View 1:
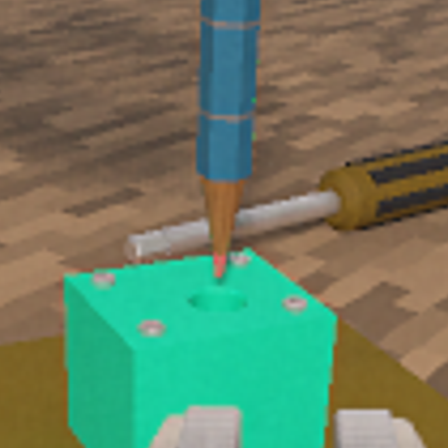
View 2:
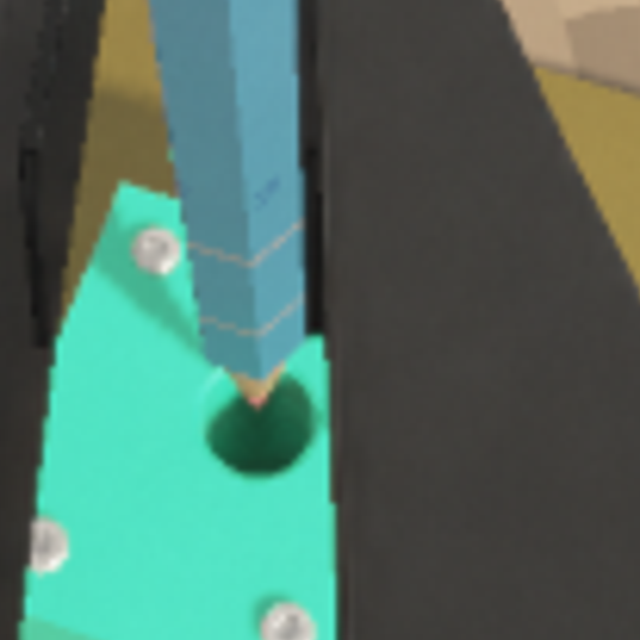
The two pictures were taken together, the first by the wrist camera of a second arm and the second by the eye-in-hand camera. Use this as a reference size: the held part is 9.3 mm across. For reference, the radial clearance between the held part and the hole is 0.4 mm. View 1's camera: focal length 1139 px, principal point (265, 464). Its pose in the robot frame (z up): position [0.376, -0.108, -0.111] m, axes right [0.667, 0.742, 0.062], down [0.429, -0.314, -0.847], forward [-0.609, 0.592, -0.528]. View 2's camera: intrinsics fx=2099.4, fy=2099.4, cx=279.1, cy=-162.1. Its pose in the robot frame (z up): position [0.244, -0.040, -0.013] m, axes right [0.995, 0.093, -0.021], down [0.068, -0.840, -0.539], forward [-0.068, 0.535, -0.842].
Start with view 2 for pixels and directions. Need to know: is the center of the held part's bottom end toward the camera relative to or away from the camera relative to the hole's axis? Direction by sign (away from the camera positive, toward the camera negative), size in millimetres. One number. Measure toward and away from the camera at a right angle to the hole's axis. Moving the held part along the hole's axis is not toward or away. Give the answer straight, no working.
0.1
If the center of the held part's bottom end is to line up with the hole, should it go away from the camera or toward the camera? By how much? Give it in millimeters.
Toward, 0.1 mm
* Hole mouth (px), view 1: (217, 299)
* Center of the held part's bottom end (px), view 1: (218, 277)
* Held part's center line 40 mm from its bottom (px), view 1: (229, 42)
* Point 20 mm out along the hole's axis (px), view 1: (221, 190)
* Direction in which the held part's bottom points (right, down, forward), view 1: [-0.06, 0.85, 0.53]
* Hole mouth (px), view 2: (257, 416)
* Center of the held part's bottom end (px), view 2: (257, 400)
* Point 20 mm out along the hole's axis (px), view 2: (250, 339)
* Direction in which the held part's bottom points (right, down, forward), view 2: [0.02, 0.54, 0.84]
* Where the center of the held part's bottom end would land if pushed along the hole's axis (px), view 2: (258, 415)
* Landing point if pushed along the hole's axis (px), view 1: (218, 299)
